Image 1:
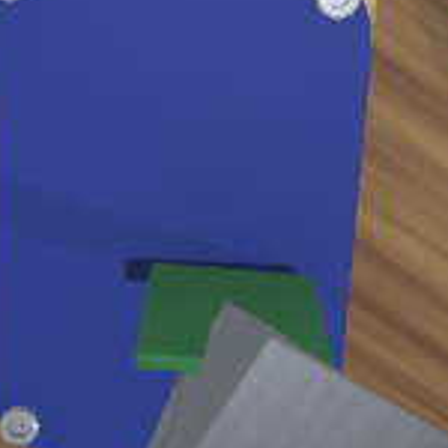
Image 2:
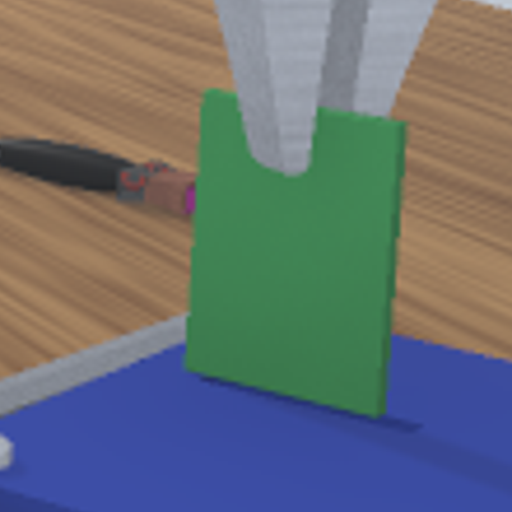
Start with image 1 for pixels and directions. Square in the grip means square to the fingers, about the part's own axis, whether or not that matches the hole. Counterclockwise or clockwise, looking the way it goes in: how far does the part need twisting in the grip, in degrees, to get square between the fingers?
clockwise, 25.6 degrees

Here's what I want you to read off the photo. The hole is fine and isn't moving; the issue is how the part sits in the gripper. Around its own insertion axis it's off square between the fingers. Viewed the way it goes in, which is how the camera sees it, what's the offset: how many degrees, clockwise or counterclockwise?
25.6 degrees counterclockwise

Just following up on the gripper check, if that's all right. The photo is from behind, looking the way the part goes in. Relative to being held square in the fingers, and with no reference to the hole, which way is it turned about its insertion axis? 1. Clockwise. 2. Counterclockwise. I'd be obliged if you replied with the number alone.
2

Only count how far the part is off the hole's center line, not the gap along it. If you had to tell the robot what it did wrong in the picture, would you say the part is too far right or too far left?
I'd say it's too far right.

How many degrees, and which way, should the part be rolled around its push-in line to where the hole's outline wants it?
2.6° counterclockwise.
